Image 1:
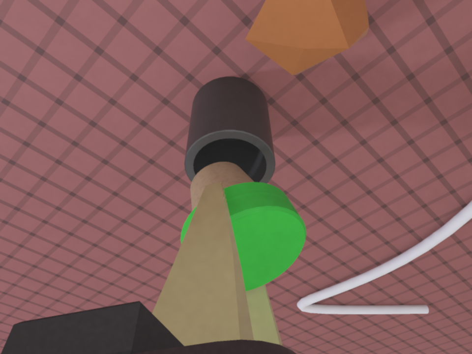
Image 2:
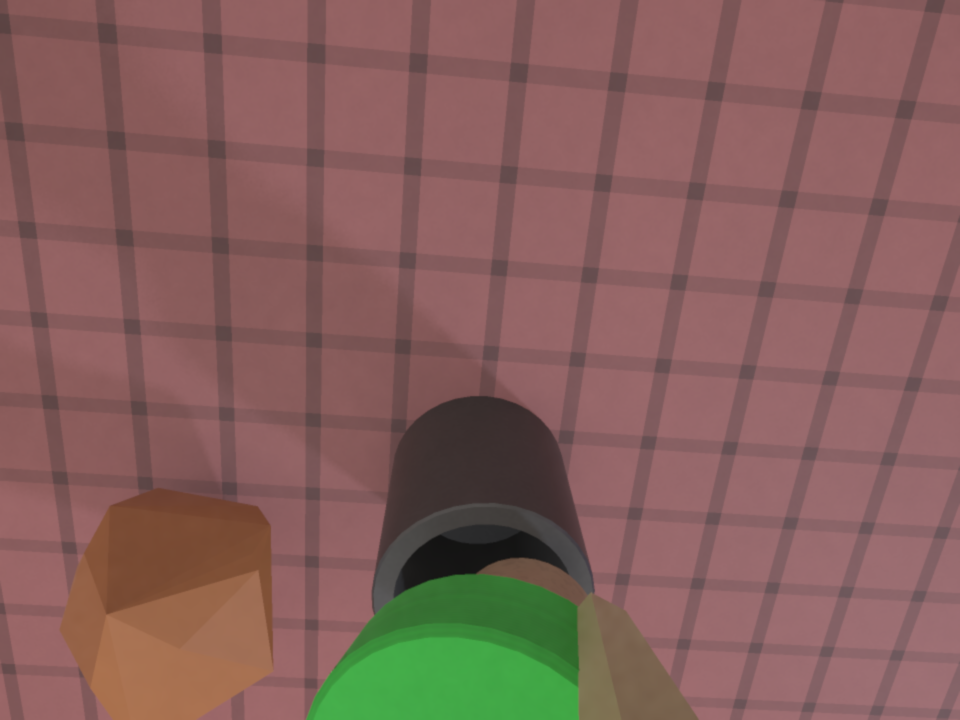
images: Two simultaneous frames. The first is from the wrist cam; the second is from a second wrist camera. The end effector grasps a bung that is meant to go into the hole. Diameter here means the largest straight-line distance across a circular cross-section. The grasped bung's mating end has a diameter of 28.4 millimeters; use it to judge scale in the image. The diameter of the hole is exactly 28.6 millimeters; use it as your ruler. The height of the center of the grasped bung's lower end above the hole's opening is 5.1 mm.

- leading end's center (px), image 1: (218, 185)
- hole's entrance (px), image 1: (230, 167)
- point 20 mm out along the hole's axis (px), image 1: (229, 205)
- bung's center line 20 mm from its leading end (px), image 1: (234, 220)
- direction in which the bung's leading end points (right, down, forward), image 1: [-0.32, -0.59, 0.74]
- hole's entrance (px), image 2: (483, 600)
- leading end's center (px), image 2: (526, 625)
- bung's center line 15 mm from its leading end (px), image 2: (507, 683)
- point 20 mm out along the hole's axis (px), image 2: (487, 700)
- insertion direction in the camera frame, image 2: [-0.03, -0.36, 0.93]
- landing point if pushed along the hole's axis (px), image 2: (524, 603)
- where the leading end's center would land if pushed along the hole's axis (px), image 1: (218, 175)
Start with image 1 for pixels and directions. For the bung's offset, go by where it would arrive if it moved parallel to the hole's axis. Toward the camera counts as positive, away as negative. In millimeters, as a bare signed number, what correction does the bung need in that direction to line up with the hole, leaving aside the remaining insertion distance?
4.7
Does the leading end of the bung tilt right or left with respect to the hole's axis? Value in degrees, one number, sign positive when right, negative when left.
-18
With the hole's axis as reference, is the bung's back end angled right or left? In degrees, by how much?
18° right
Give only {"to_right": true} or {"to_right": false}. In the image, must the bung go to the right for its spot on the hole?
{"to_right": true}
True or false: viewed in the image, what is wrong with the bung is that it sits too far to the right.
False
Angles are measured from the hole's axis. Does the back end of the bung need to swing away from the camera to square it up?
Yes
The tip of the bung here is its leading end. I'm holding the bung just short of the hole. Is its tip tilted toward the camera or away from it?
Away from the camera.
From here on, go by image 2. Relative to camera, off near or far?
Far
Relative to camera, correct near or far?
Near
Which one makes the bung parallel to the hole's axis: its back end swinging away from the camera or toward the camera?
away
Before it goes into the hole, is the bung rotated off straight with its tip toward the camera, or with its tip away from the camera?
It's rotated with its tip away from the camera.
